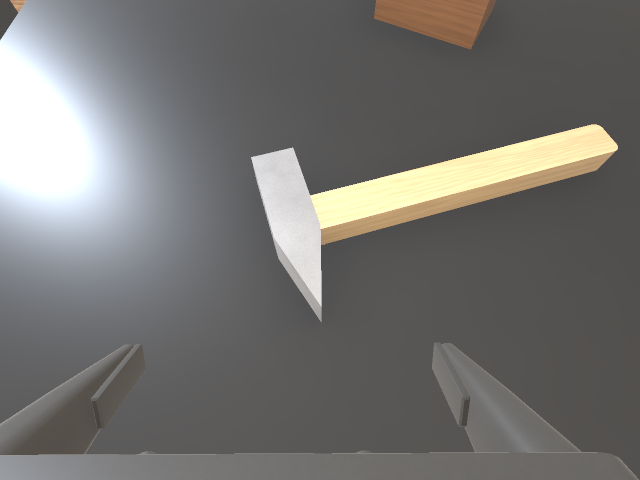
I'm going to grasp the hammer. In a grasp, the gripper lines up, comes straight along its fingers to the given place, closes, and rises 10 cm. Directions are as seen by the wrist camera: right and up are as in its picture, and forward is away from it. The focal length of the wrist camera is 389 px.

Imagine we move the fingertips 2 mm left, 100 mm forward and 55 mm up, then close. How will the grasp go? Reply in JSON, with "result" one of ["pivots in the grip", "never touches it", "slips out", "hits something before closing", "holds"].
{"result": "never touches it"}
